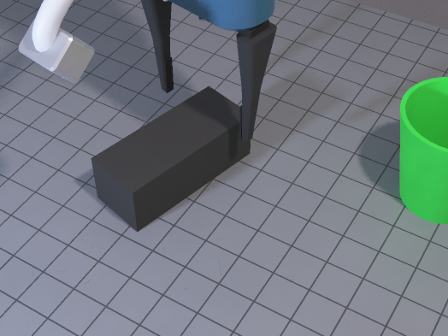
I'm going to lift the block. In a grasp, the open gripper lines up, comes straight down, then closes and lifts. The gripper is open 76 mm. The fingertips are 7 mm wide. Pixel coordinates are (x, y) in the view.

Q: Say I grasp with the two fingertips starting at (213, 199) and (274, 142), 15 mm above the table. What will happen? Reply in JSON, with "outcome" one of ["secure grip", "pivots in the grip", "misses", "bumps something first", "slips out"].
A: {"outcome": "misses"}
